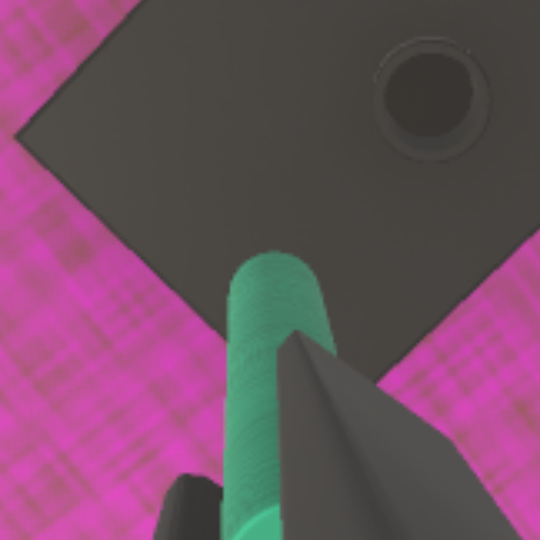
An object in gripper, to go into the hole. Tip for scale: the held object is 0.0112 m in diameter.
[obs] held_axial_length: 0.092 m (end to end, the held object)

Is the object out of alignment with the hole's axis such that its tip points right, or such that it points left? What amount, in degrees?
Left, 6 deg

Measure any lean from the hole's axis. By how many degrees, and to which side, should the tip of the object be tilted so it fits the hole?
6° to the right

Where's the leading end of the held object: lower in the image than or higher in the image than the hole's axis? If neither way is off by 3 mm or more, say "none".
Lower

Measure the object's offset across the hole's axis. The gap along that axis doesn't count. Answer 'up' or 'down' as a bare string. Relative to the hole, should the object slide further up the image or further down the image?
up

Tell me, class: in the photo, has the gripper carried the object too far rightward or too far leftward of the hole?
It has carried it too far leftward.

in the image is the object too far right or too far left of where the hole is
too far left

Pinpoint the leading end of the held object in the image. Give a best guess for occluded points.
(275,297)

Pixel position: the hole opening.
(431,102)

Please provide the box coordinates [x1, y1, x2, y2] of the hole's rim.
[383, 52, 479, 151]

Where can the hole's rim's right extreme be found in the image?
(480,102)

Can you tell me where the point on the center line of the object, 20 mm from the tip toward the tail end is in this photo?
(279,333)

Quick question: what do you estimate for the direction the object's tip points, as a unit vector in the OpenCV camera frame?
[-0.12, -0.31, 0.94]

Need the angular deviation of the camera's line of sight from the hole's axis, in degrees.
5 deg

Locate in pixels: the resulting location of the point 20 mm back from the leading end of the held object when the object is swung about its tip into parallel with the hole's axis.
(261,334)

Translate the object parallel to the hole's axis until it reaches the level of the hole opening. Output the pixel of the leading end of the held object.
(280,281)
